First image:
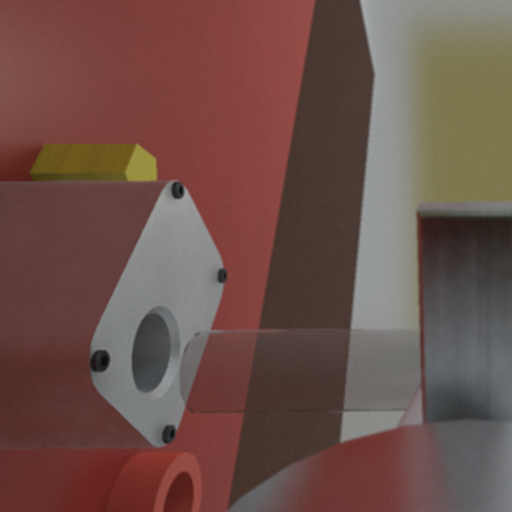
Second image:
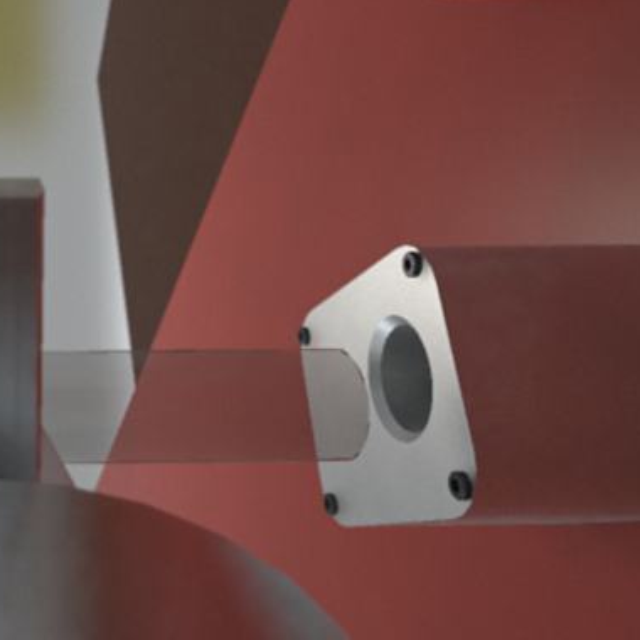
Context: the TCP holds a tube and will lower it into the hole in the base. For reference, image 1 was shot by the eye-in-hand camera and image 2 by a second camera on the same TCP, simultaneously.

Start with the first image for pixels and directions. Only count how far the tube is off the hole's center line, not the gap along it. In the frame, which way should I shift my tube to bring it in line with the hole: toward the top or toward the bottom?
top
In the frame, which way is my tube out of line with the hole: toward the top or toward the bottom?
bottom
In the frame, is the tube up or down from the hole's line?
It's down from the line in the frame.
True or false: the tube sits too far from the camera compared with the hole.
False
